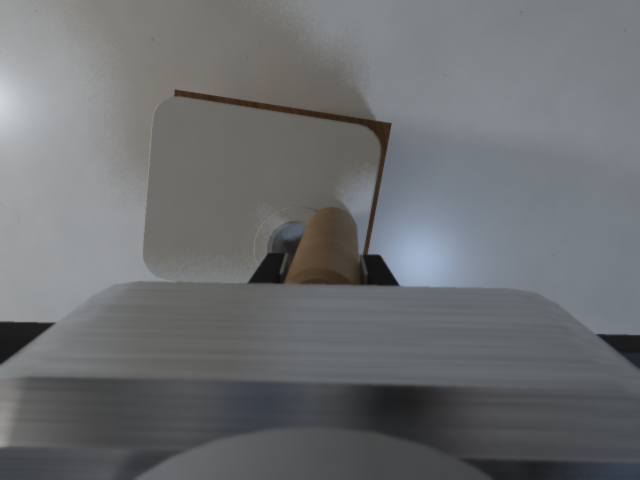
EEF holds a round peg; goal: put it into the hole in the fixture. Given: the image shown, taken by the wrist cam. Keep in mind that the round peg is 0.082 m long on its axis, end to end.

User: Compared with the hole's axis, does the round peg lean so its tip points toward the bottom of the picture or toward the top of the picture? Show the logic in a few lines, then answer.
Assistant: Tip at (331, 231)
50 mm back along its center line: (325, 269)
If it were straight, that would be at (326, 258)
The difference has a component of 10.6 px toward the bottom of the picture
At about 3.03 px/mm, that's 10.6 / 3.03 = 3.5 mm
Its tail end leans asin(3.5 / 50) = 4° that way, so its tip points toward the top of the picture
Final answer: Up
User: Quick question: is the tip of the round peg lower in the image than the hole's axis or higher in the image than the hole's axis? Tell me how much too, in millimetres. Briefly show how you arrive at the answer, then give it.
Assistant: Tip at (331, 231), hole at (296, 250)
Gap along the axis ≈ 3.2 mm
Pushed straight in, it lands at (332, 229)
Its miss has a component of 21.2 px toward the top of the picture
Scale that way ≈ 2.23 px/mm
Offset = 21.2 / 2.23 = 9.5 mm
Final answer: Higher, 9.5 mm
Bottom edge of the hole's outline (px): (297, 275)
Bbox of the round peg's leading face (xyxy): [311, 210, 352, 250]
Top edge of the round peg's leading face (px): (332, 210)
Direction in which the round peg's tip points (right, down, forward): [0.08, -0.27, 0.96]
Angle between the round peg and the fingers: 3°
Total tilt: 4°
